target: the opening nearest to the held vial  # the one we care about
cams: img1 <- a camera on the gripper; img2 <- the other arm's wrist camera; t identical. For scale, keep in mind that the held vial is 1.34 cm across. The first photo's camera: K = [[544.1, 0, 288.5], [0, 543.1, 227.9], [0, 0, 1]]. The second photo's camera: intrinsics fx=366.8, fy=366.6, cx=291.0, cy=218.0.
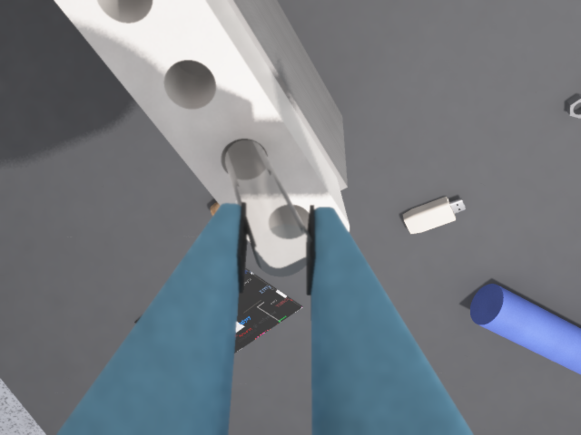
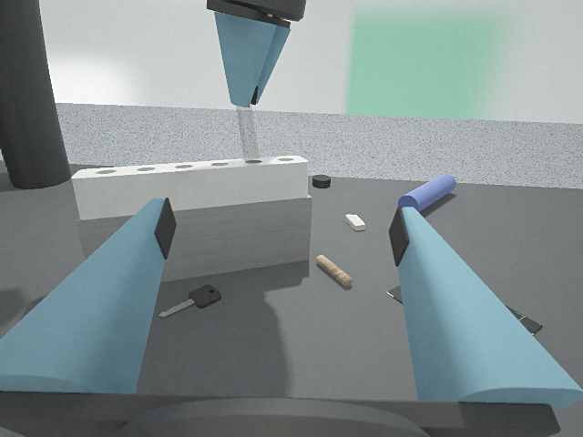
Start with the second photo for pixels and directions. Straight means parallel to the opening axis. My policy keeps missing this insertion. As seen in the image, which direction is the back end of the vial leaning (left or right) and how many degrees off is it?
Left, 6 degrees

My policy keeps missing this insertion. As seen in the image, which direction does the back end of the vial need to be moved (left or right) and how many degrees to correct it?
Right, 6 degrees

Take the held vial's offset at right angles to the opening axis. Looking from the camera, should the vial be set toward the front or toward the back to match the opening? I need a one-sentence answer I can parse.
It should be set toward the front.

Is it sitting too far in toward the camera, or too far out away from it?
Too far out away from it

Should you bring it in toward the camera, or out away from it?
In toward the camera

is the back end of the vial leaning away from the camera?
yes

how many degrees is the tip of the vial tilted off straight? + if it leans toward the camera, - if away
+11°

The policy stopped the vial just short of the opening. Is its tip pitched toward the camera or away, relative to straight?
Its tip is pitched toward the camera.

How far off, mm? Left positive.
1.1 mm

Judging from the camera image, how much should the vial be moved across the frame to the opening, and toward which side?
1.1 mm toward the right

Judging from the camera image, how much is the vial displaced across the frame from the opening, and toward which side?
1.1 mm toward the left
